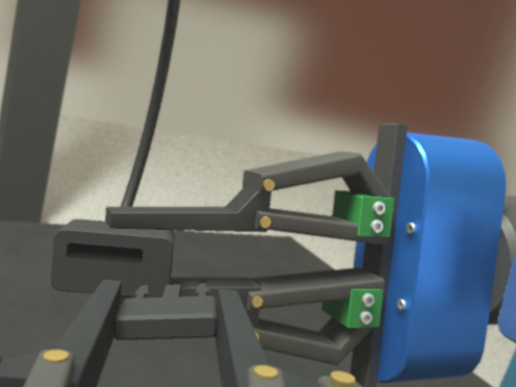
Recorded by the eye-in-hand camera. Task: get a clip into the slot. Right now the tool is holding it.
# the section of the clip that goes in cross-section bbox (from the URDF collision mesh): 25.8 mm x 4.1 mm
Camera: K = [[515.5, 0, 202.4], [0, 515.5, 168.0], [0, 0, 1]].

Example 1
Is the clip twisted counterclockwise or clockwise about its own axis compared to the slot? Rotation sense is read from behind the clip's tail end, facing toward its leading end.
Counterclockwise
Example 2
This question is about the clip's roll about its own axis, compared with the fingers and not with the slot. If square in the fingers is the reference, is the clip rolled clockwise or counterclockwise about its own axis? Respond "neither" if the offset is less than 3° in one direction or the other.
Counterclockwise
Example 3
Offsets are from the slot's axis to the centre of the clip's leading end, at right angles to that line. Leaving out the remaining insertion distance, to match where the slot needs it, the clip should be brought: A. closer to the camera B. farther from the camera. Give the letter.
A
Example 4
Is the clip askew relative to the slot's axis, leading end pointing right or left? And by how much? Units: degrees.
3° right
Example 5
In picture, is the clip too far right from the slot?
Yes
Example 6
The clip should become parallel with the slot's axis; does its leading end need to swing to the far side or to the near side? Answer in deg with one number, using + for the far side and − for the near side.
-1
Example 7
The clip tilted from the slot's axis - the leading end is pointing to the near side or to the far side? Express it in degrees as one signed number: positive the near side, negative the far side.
-1
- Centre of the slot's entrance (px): (104, 253)
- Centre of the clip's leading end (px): (173, 290)
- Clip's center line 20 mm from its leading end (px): (169, 308)
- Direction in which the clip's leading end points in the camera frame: [0.01, -0.05, 1.00]
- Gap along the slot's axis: 3.0 mm
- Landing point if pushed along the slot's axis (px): (173, 287)
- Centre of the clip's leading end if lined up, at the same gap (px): (103, 255)
